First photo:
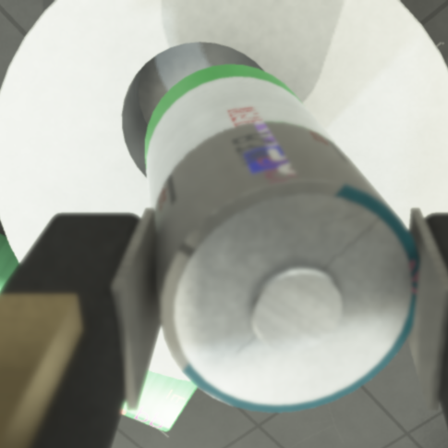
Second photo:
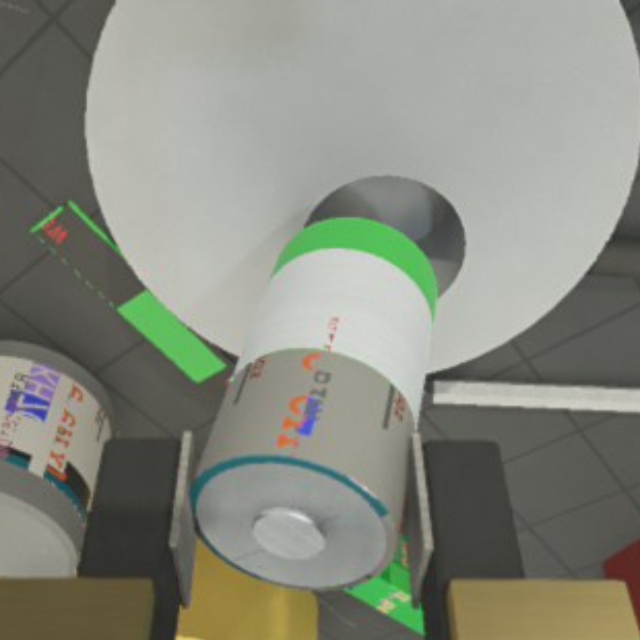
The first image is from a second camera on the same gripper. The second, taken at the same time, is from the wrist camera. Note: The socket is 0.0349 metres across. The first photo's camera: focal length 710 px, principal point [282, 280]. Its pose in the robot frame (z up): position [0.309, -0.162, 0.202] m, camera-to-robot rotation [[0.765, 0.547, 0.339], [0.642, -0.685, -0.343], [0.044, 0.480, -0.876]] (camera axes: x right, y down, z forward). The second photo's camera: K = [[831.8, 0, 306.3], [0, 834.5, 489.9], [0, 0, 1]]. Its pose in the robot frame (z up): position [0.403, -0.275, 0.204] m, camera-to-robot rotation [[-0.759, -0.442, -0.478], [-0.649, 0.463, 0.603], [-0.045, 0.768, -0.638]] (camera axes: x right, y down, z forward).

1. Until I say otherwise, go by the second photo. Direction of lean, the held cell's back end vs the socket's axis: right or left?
left
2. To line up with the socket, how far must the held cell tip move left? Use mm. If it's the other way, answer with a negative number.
-5.7
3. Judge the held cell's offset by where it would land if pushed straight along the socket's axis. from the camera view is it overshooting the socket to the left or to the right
to the left
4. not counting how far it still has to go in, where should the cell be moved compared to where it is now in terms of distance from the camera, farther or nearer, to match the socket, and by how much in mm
farther, 0.9 mm
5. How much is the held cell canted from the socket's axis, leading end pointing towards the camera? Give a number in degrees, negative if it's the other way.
-1
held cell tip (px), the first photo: [230, 149]
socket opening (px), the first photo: [204, 126]
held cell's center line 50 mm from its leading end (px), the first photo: [279, 266]
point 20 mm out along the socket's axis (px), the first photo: [198, 157]
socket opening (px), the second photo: [382, 252]
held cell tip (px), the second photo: [354, 290]
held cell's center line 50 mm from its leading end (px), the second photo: [304, 477]
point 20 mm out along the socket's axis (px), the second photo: [383, 312]
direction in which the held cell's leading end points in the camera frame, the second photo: [0.20, -0.75, 0.63]
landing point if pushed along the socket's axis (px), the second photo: [355, 249]
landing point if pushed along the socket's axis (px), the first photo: [231, 128]
